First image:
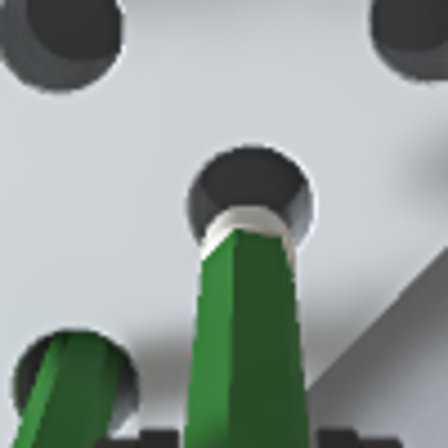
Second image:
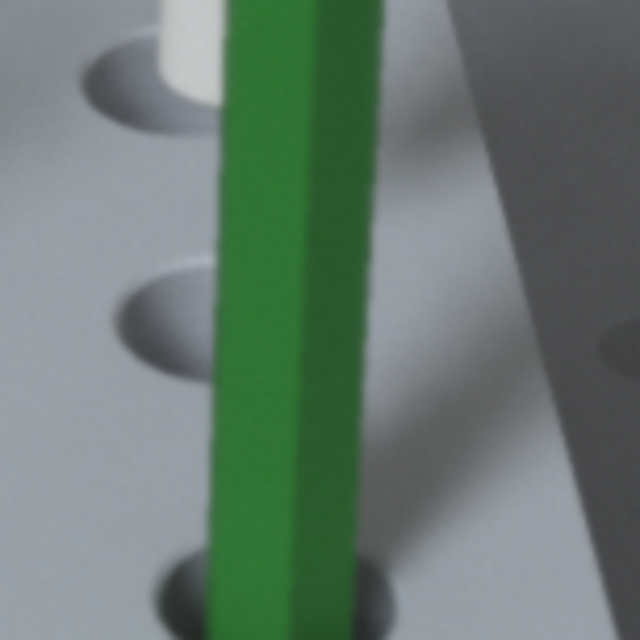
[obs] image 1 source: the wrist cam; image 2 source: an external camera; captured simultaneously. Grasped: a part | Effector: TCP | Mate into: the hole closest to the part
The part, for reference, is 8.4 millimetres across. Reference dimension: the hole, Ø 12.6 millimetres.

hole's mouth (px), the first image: [252, 207]
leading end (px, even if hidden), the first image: [248, 247]
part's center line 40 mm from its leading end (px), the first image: [248, 389]
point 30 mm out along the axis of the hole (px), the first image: [252, 286]
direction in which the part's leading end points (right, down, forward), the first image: [0.00, -0.16, 0.99]
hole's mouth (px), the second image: [228, 318]
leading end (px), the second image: [234, 82]
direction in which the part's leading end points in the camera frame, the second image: [0.00, 0.80, 0.60]
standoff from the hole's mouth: 15.8 mm
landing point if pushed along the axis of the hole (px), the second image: [226, 322]
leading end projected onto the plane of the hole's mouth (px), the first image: [248, 209]

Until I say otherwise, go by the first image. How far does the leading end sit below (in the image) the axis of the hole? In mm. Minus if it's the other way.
+0.2

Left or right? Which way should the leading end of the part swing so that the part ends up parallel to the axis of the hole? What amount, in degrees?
0.0 deg
